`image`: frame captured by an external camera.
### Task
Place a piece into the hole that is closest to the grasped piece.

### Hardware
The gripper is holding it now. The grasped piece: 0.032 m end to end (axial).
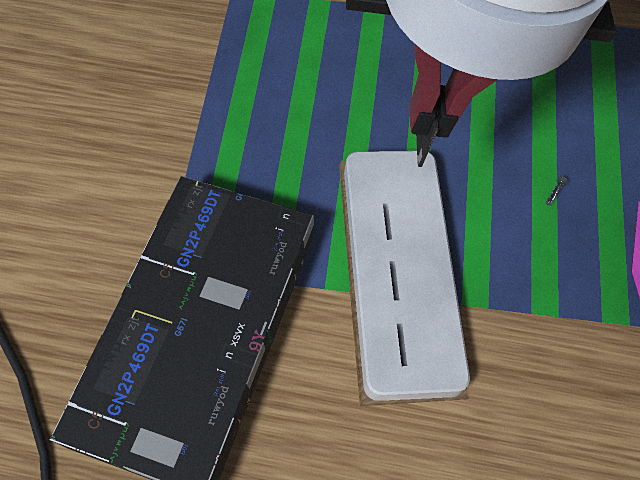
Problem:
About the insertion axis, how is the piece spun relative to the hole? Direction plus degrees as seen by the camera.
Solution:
CW 5°
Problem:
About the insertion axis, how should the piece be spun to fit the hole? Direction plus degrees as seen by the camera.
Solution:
CCW 5°
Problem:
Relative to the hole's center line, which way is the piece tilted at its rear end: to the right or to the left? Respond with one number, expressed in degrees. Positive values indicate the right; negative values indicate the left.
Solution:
2
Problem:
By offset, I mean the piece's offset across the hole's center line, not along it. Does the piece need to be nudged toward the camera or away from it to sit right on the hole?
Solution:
Away from it
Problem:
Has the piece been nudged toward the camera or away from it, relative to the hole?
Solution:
Toward it
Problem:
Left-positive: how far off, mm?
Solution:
-2.9 mm
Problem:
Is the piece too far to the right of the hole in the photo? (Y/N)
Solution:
Y
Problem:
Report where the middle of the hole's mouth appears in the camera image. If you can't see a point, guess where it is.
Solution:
(387, 221)
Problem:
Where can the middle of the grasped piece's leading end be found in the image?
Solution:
(418, 147)
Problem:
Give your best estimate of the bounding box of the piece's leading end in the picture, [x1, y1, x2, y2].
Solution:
[415, 127, 421, 167]
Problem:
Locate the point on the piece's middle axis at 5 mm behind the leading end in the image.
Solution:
(421, 141)
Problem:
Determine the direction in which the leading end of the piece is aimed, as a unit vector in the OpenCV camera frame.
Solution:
[-0.11, 0.46, 0.88]
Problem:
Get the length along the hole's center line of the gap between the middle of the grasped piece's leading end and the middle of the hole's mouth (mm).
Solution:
89.5
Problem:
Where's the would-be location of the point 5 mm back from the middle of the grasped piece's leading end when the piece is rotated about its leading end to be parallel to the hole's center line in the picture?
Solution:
(420, 141)
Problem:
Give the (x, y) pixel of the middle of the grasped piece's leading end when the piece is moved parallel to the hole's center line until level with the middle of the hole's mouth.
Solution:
(390, 227)
